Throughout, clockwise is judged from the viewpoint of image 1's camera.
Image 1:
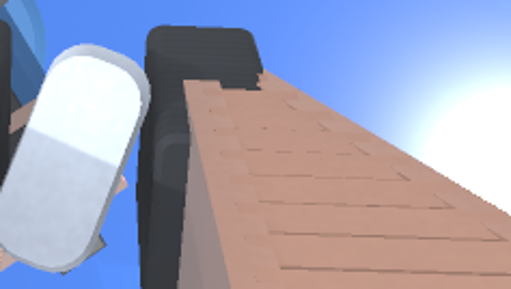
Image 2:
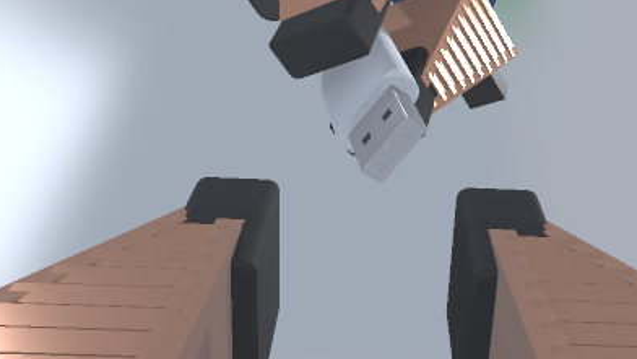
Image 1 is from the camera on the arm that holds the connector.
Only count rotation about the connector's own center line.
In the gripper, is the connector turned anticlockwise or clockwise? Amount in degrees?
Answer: Clockwise, 19.5 degrees
